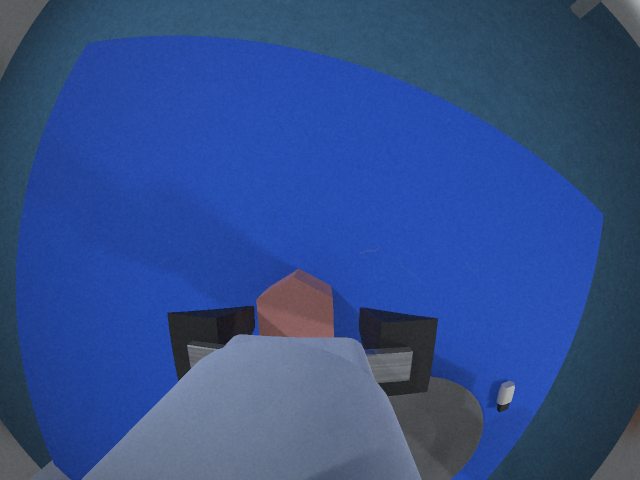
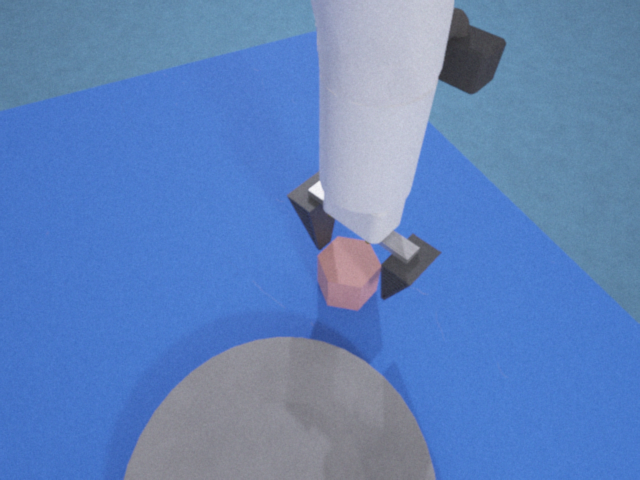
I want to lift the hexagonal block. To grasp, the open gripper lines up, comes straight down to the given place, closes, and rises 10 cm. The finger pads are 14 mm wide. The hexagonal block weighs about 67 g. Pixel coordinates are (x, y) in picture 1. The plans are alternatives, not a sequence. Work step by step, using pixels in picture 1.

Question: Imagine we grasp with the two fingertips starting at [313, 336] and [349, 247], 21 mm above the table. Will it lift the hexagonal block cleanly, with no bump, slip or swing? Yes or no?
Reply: Way in: a finger hits the hexagonal block at [299, 347].
Answer: No

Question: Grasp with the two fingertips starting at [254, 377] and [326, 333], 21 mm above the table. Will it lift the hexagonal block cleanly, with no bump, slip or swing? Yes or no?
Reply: Way in: a finger hits the hexagonal block at [324, 332].
Answer: No
